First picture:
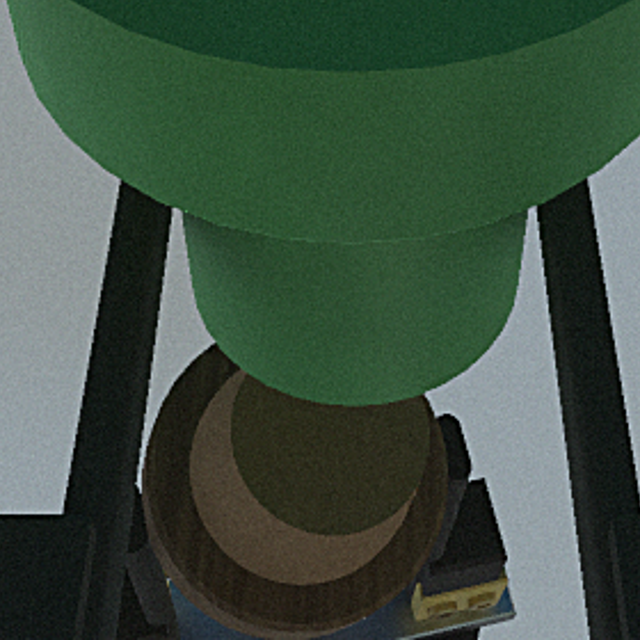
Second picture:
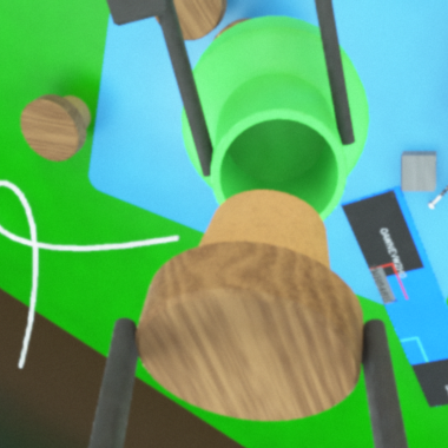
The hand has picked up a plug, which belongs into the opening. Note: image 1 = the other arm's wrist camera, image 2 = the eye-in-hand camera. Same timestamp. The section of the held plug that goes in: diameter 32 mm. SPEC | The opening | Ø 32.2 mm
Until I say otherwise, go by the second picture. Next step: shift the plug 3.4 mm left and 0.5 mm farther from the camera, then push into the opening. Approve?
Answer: Not yet. That move goes the wrong way. Swing the plug's back end 9.1° right and 18.7° closer to the camera, pivoting on its leading end. Move the plug 3.4 mm right and 0.5 mm farther from the camera. Then push it straight in.
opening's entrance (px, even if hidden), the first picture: (355, 264)
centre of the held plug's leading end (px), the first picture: (331, 429)
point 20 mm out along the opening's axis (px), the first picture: (355, 361)
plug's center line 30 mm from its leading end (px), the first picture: (293, 475)
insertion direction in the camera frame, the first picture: [0.00, -0.71, -0.70]
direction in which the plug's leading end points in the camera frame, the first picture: [0.21, -0.46, -0.86]
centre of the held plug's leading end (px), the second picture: (268, 233)
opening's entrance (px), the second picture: (278, 177)
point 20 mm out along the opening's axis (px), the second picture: (281, 208)
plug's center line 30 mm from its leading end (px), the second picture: (250, 339)
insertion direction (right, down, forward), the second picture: [0.01, -0.53, 0.85]
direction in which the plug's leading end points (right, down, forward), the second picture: [0.14, -0.77, 0.62]
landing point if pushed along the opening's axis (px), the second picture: (266, 176)
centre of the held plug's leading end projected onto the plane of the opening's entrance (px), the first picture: (326, 271)
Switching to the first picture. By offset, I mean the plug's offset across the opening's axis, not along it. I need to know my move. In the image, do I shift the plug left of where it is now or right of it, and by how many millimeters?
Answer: Right of it, 3.3 mm
